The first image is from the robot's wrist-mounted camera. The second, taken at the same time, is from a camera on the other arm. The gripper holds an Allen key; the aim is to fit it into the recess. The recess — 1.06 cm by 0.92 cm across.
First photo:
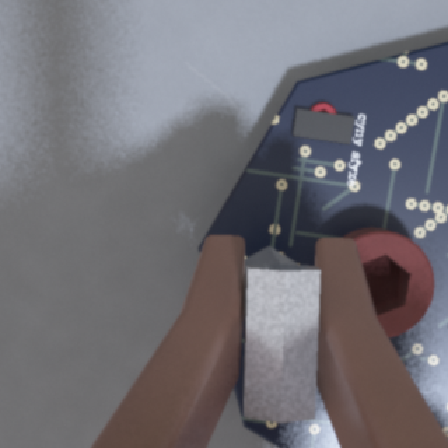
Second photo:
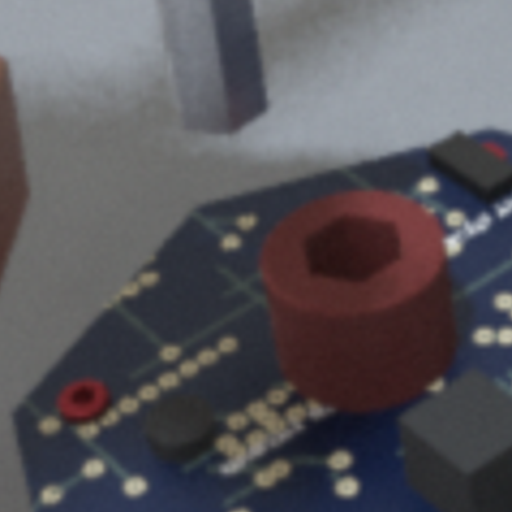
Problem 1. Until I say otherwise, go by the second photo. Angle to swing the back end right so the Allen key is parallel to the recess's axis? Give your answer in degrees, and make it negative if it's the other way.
-1
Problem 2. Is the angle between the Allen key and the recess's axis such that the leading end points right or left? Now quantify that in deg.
1° left
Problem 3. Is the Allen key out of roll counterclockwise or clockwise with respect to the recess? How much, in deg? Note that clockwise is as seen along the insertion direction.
7° counterclockwise
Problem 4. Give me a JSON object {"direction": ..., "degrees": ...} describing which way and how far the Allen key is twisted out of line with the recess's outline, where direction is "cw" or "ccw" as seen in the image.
{"direction": "ccw", "degrees": 7}
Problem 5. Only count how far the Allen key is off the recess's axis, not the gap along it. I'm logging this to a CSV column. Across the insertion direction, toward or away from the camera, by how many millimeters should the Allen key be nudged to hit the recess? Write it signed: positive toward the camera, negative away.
16.0
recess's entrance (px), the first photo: [380, 285]
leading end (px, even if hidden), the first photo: [267, 277]
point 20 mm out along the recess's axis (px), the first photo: [398, 300]
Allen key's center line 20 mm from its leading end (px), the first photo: [274, 291]
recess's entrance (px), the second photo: [352, 247]
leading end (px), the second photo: [222, 110]
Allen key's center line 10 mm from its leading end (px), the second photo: [207, 27]
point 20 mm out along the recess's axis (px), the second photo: [326, 77]
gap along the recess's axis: 6.9 mm
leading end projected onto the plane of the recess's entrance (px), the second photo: [232, 165]
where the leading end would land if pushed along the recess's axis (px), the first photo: [267, 272]
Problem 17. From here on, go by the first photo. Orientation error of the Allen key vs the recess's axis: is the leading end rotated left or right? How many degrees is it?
2° left
